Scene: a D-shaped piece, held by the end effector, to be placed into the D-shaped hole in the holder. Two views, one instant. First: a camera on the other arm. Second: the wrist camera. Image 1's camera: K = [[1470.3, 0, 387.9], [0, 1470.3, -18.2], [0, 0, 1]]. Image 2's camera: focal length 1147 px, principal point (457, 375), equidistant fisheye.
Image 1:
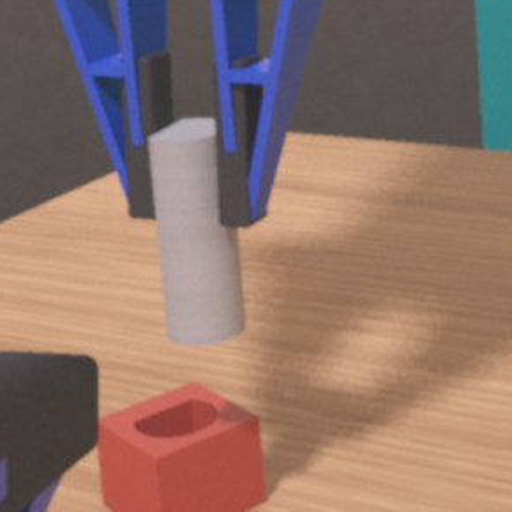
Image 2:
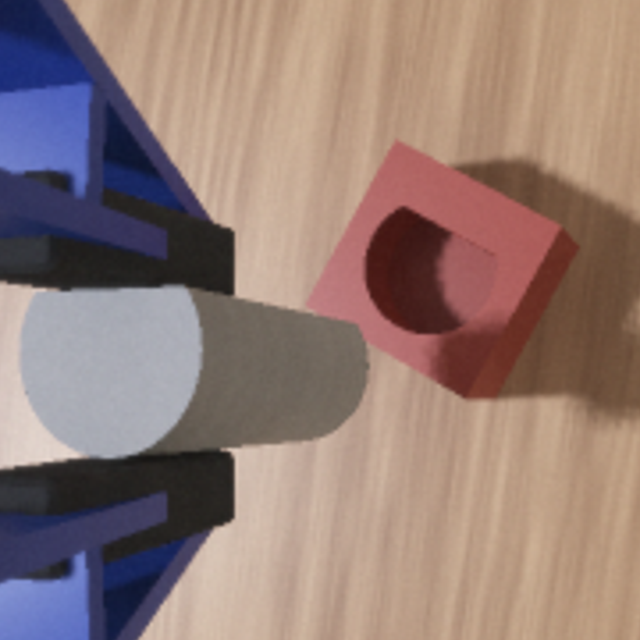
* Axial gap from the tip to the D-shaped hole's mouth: 23 mm
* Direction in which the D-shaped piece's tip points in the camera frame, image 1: [0.07, 0.98, 0.16]
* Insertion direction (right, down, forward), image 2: [0.23, 0.02, 0.97]

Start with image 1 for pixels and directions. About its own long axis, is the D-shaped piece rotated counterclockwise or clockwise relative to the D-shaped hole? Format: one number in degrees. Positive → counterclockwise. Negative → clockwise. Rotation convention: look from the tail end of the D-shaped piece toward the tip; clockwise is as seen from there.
29

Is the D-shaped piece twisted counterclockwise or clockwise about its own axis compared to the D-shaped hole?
Counterclockwise
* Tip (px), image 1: (204, 328)

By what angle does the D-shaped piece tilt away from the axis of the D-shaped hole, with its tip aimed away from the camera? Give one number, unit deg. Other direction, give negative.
0
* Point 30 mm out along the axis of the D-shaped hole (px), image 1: (162, 273)
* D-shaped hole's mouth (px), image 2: (429, 266)
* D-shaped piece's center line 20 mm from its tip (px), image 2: (215, 359)
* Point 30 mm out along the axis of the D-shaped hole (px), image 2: (351, 230)
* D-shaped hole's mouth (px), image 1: (176, 418)
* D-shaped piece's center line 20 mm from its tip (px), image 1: (195, 226)

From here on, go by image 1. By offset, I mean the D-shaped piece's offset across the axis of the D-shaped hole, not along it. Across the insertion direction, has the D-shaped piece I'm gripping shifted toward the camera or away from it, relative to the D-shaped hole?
It has shifted toward the camera.

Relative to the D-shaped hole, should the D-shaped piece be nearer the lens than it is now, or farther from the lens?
Farther
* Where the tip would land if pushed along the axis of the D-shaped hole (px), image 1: (215, 443)
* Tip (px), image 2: (297, 366)
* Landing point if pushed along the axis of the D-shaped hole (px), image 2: (365, 372)

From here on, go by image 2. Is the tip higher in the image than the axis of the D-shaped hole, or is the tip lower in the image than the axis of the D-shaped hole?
Lower

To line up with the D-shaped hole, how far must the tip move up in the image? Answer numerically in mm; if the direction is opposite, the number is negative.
14

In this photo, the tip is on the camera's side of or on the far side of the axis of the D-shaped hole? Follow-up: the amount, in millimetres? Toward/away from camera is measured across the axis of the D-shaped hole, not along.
5 mm to the far side

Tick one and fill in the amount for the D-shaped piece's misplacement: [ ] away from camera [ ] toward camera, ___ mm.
Away from camera, 5 mm
